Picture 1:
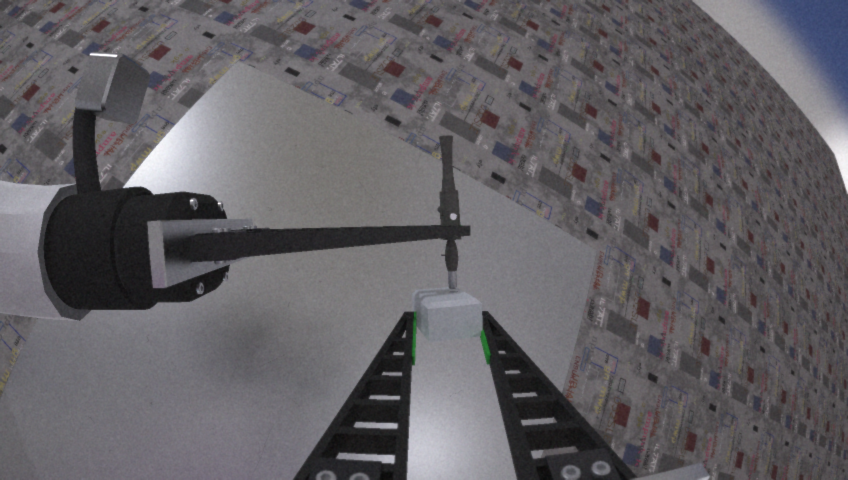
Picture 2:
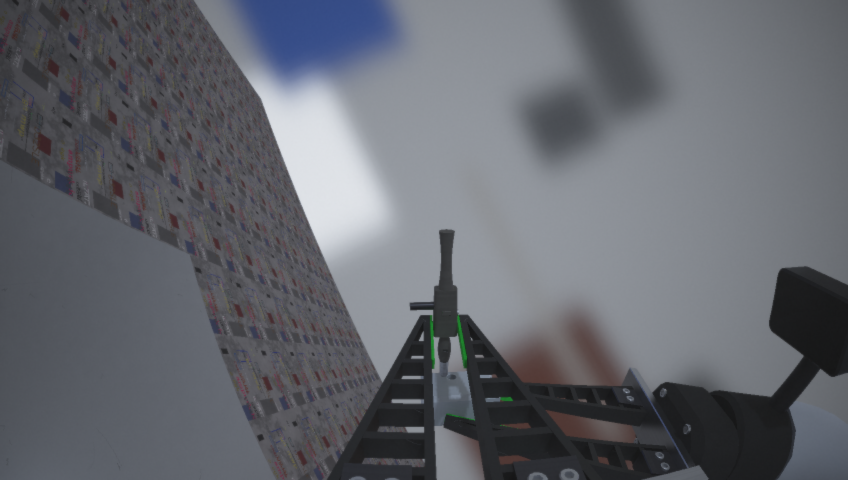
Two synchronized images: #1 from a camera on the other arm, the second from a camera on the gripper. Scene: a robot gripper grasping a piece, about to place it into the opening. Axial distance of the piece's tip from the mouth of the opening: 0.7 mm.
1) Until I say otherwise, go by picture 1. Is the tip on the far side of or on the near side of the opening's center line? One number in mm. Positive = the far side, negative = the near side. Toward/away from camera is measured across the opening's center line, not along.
3.9
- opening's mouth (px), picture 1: [453, 291]
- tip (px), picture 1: [452, 288]
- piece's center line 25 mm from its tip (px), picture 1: [450, 234]
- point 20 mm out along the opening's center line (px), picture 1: [451, 247]
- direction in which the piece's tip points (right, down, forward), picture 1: [0.05, 1.00, 0.06]
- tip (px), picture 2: [443, 375]
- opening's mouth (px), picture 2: [451, 377]
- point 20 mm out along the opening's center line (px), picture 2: [453, 340]
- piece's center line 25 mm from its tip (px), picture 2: [444, 328]
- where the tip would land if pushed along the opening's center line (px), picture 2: [443, 376]
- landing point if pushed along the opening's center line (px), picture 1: [452, 290]
